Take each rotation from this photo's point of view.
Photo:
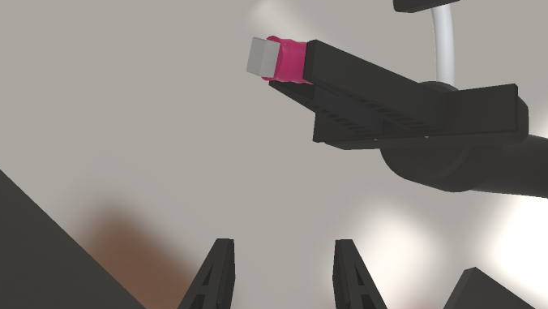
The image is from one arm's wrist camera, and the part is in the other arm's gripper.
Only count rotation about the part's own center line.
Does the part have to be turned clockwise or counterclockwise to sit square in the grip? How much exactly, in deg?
22° counterclockwise
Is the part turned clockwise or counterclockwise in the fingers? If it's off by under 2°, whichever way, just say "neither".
Clockwise
